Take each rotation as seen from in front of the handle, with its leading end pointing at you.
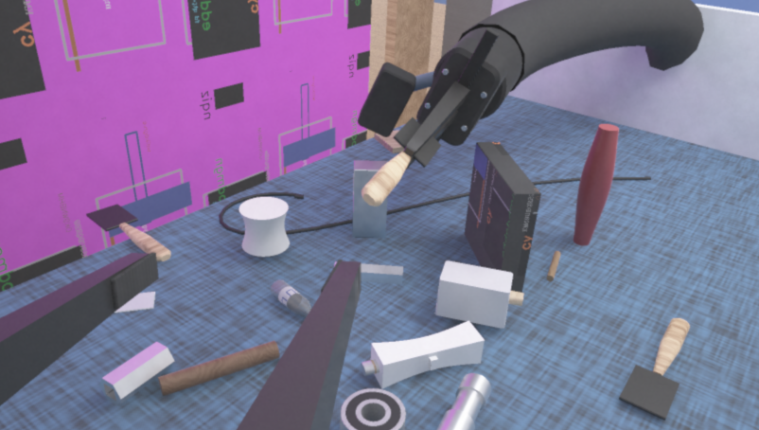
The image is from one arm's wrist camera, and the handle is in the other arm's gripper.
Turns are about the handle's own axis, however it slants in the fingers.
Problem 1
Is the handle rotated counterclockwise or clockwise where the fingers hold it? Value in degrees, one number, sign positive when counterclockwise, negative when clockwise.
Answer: -15
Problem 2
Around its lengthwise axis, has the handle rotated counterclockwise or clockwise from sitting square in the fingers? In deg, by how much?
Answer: 15° clockwise
